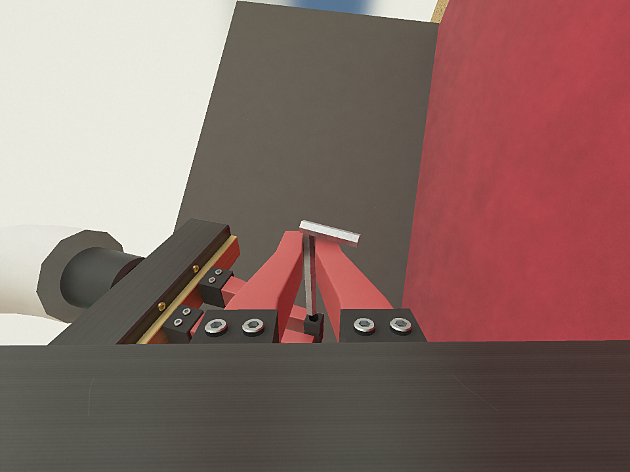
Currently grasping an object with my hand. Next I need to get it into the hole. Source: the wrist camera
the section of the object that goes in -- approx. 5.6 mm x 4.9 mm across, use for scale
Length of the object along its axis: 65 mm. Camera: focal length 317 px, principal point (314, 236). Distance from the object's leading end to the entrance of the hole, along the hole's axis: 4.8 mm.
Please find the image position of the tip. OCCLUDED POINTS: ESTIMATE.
(311, 311)
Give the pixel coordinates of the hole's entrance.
(314, 317)
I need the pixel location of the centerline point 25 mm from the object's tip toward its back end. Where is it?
(310, 283)
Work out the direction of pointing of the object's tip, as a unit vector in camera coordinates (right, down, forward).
[0.01, 0.73, 0.69]
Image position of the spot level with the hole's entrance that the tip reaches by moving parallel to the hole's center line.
(311, 317)
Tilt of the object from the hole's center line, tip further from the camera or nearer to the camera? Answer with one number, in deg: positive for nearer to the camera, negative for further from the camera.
-6
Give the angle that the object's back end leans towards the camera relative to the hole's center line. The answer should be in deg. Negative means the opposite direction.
+6
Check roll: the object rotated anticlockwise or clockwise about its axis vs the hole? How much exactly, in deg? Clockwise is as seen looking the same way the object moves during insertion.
Hard to tell from this view: somewhere between 9° clockwise and 20° anticlockwise. A closer look or another angle would help.
